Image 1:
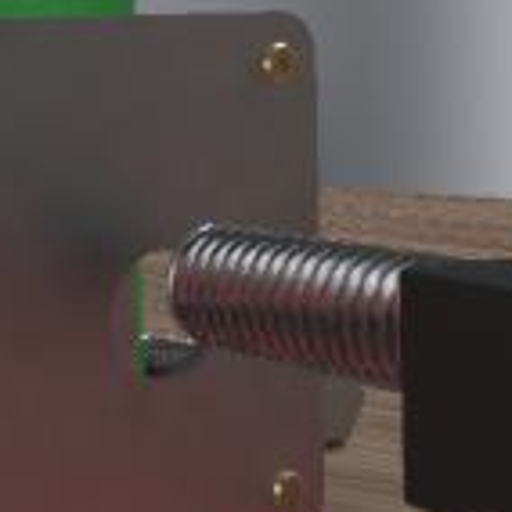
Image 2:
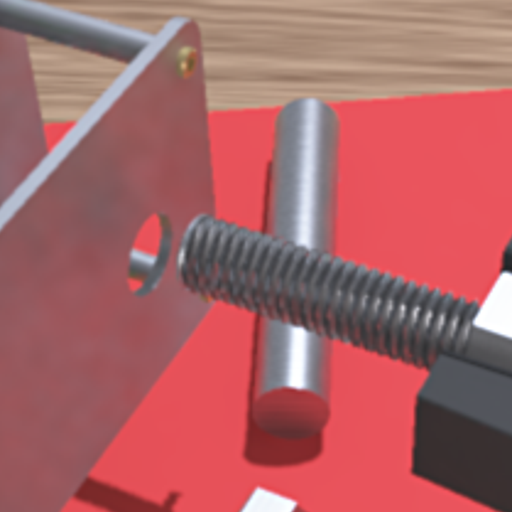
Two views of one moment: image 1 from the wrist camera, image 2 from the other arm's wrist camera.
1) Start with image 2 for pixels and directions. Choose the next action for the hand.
Shift the gripped component 2.5 mm down in the image and 3.6 mm farther from the camera. Then slide it straight in.
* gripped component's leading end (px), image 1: (212, 283)
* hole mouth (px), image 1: (164, 315)
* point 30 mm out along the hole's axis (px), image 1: (383, 366)
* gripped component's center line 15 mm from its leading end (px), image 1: (321, 305)
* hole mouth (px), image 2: (150, 255)
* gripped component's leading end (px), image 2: (193, 251)
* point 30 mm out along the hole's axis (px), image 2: (325, 313)
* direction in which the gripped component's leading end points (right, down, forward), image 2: [-0.89, -0.35, 0.30]
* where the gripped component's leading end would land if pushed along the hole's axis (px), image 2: (145, 235)
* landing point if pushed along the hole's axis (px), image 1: (159, 273)
